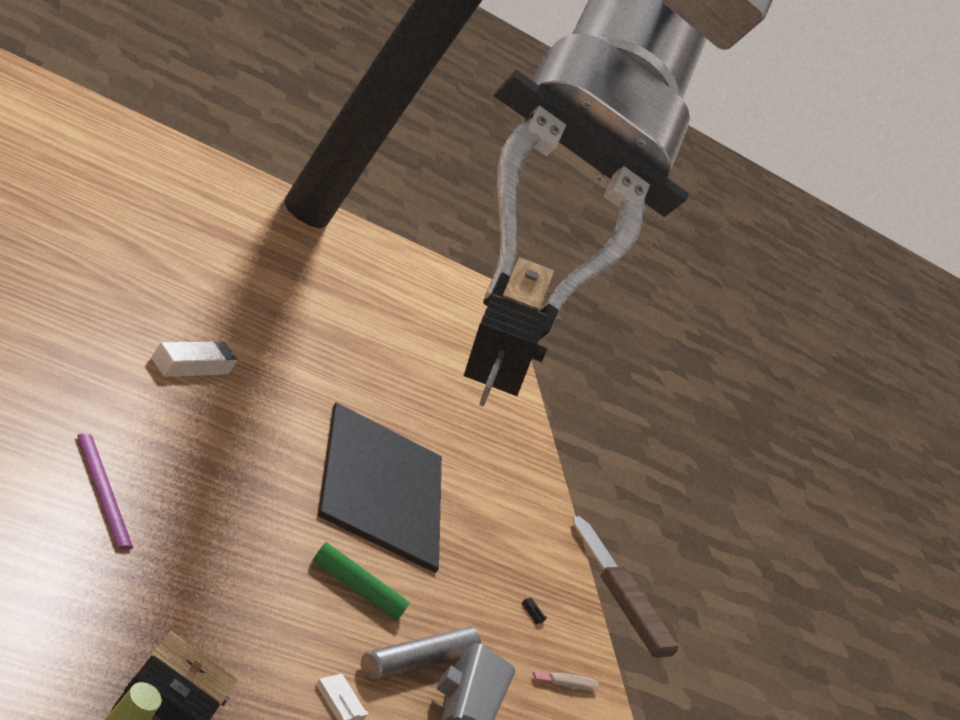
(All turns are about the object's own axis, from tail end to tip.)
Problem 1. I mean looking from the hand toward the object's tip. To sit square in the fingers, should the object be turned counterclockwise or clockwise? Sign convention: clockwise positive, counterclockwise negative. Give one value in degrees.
-20
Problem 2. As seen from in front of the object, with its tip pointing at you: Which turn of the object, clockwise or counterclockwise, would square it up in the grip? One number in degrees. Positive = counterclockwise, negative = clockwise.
-20
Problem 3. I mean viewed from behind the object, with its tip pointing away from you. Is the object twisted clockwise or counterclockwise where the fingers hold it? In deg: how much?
20° clockwise
